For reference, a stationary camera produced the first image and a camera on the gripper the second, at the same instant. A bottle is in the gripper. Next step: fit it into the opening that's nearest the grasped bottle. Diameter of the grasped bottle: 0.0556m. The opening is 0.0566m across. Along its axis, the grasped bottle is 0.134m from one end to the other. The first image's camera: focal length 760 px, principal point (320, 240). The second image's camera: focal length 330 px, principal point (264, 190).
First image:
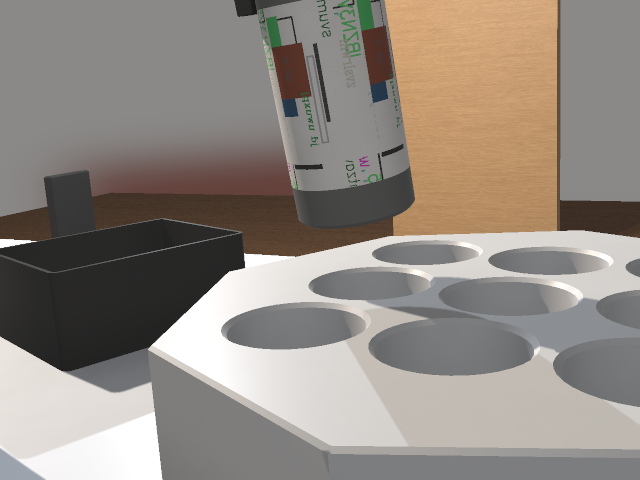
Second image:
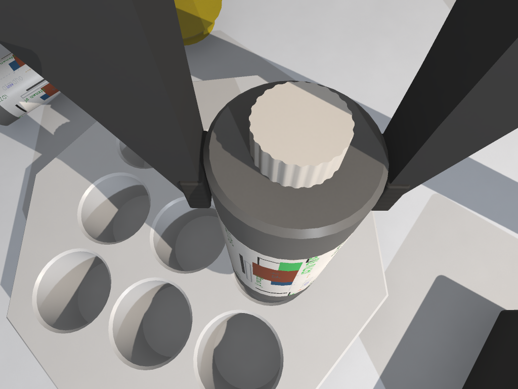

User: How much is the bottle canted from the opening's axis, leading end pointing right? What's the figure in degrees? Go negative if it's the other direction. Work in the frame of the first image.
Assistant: 7

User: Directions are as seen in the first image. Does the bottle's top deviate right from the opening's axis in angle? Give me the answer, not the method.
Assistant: No

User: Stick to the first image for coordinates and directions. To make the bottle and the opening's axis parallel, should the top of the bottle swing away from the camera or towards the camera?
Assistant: Away

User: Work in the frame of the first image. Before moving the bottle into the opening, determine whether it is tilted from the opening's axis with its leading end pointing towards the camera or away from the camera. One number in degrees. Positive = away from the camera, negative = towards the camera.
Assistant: 5
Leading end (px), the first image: (357, 211)
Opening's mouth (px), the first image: (371, 282)
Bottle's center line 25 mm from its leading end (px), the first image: (347, 160)
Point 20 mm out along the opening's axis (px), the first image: (369, 241)
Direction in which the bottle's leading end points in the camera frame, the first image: [0.18, 0.94, 0.28]
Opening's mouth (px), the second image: (270, 261)
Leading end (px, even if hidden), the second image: (275, 254)
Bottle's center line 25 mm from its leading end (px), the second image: (277, 242)
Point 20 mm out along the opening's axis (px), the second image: (268, 257)
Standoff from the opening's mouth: 34.2 mm
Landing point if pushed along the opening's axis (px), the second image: (278, 262)
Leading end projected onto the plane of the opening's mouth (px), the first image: (360, 281)
